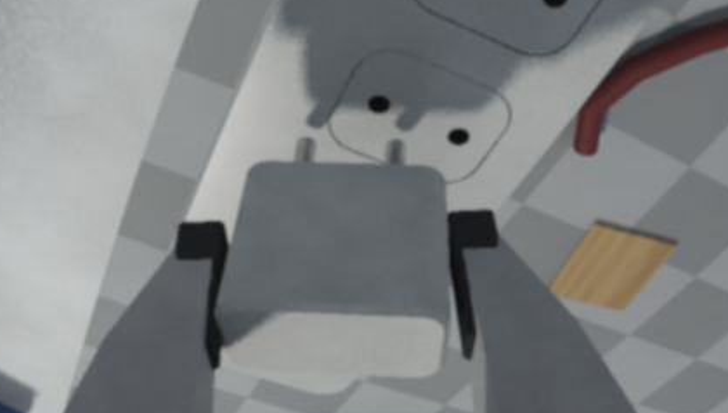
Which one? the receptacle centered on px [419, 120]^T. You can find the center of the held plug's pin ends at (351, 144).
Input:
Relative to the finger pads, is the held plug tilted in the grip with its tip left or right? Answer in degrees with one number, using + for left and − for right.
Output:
-6
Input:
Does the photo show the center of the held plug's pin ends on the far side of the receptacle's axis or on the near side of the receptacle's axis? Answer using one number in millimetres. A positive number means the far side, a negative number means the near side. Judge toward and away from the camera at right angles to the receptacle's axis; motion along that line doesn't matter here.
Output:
4.2
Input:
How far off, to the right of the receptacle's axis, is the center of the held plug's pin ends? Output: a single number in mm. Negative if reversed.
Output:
-14.3
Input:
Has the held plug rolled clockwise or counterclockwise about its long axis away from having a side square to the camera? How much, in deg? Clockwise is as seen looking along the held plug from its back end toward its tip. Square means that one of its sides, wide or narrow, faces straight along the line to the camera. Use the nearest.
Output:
Counterclockwise, 5 deg
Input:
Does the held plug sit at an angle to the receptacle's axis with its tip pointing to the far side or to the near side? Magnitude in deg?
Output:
0 deg
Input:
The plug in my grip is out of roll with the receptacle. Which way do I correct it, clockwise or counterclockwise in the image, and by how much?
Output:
Clockwise, by 25°.
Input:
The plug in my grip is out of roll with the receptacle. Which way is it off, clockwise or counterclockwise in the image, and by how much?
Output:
Counterclockwise, by 25°.
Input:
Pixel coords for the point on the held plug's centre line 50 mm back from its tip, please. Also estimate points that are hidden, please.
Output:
(332, 336)
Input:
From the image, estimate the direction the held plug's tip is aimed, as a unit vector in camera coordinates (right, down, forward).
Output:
[0.09, -0.70, 0.71]
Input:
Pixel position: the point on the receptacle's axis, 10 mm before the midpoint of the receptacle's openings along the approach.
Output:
(420, 151)
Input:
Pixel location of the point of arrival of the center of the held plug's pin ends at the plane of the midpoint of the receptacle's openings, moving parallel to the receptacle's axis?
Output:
(352, 133)
